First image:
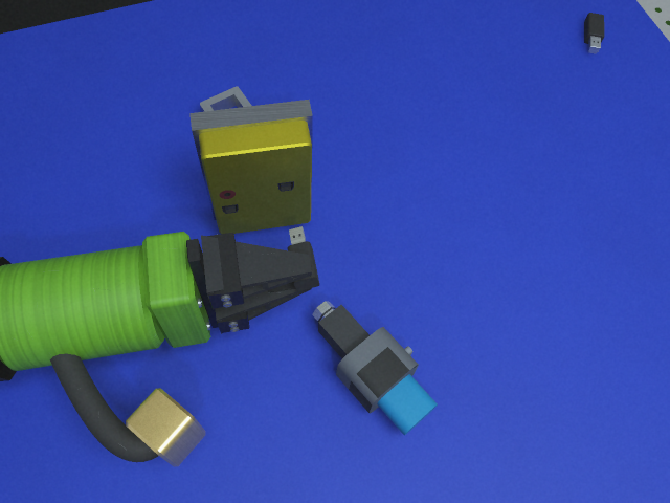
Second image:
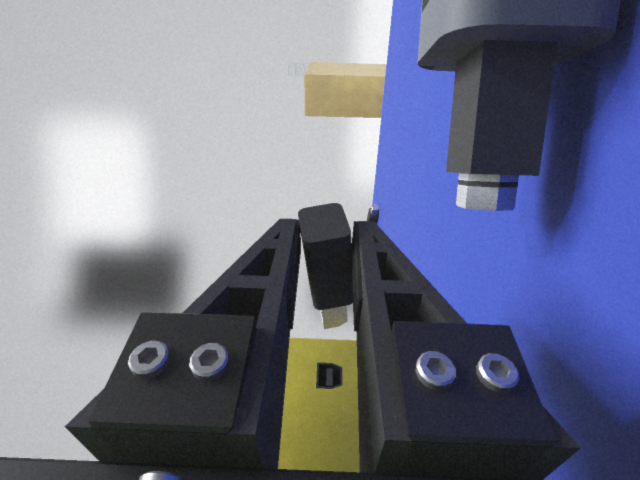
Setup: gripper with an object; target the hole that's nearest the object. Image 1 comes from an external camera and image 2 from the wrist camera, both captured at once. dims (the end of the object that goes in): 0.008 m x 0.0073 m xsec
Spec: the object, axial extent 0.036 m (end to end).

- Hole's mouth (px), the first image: x=286, y=186
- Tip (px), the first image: x=296, y=231
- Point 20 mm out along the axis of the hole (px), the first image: x=291, y=214
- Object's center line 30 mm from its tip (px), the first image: x=305, y=274
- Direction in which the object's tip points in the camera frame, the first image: [-0.19, -0.82, 0.53]
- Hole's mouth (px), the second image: x=329, y=375
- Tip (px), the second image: x=333, y=316
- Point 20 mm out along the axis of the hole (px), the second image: x=331, y=342
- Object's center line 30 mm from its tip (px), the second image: x=325, y=241
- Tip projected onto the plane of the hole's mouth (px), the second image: x=330, y=371
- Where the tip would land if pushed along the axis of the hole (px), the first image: x=288, y=186

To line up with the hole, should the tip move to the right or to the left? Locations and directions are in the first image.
Left

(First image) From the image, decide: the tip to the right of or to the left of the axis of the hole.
Right

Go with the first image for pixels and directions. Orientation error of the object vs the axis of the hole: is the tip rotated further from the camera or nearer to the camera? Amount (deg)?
Further, 6 degrees

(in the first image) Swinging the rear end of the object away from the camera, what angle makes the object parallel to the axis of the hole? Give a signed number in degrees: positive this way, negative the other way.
6

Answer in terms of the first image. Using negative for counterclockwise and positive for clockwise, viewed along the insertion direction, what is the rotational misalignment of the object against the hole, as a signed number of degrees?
-11°

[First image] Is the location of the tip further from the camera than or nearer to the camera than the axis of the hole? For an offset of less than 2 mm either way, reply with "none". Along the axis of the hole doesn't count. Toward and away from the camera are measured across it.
none

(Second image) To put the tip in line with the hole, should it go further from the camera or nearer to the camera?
Nearer

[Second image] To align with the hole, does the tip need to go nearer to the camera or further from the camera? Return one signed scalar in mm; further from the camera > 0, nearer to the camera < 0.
-1

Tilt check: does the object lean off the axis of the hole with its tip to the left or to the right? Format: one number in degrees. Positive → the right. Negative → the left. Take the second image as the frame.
6

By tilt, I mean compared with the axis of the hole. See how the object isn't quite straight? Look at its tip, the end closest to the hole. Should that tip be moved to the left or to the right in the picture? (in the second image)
Left
